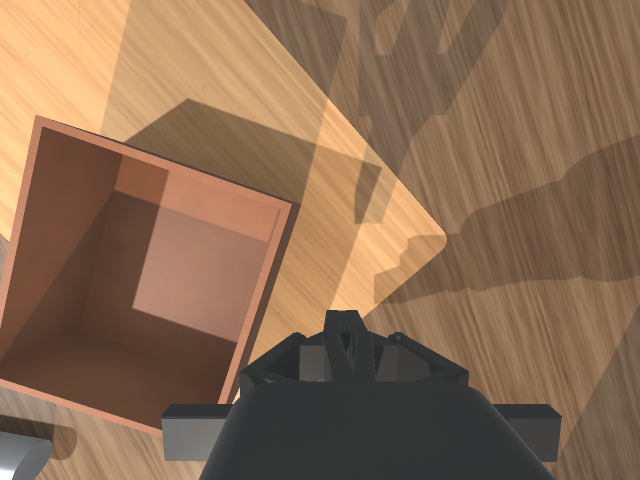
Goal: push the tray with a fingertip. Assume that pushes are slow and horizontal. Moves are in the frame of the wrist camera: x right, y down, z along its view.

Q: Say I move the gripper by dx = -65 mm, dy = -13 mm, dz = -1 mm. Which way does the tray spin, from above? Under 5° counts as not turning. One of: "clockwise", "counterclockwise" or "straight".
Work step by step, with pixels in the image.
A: The push goes from [341, 326] to [227, 303].
In the image, it goes mostly left.
The center of mass is at [168, 277]. Projected to the push's height, it's at [154, 284].
The push's line passes through the center of mass.
Pushing left, through the center of mass, slides it with almost no turn.
Answer: straight
